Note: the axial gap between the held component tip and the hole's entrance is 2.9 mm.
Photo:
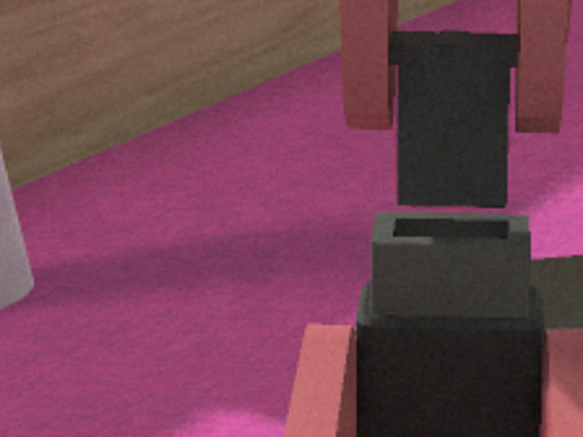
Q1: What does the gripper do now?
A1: It's lined up and straight, so slide it straight in.

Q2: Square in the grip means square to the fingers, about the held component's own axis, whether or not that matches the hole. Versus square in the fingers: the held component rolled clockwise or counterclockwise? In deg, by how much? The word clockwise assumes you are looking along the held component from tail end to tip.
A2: 0°
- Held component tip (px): (452, 200)
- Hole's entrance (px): (451, 228)
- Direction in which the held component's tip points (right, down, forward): [-0.02, 0.93, 0.36]
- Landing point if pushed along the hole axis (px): (451, 228)
